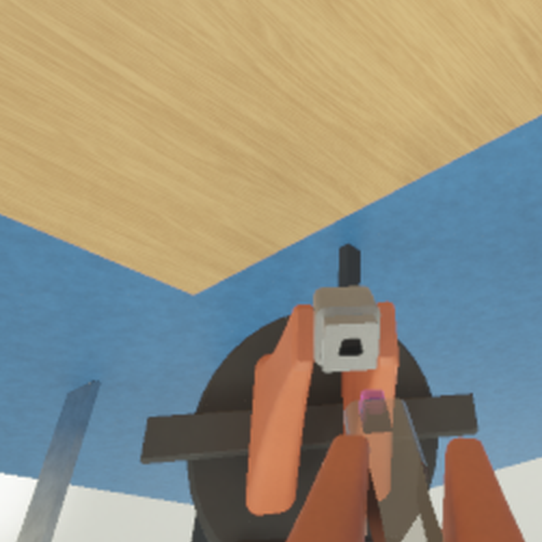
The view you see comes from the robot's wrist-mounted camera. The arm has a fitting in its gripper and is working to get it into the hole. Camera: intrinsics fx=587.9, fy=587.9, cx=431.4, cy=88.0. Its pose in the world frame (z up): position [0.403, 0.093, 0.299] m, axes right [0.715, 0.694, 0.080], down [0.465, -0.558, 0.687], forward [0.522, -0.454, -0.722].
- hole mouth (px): (351,347)
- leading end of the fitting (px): (372,397)
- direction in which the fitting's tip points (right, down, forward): [-0.23, -0.01, 0.97]
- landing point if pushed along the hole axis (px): (352,332)
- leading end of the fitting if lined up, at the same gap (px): (370,416)

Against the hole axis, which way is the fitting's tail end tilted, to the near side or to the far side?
far side

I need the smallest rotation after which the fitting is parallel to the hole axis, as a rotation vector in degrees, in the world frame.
[-3, -1, 0]

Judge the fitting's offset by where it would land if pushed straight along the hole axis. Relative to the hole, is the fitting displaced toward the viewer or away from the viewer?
Toward the viewer

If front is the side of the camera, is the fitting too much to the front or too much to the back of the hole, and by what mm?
Too much to the front, 2.9 mm.

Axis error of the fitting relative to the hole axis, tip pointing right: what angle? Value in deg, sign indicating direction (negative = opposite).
+1

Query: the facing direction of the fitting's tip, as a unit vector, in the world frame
[0.34, -0.59, -0.73]
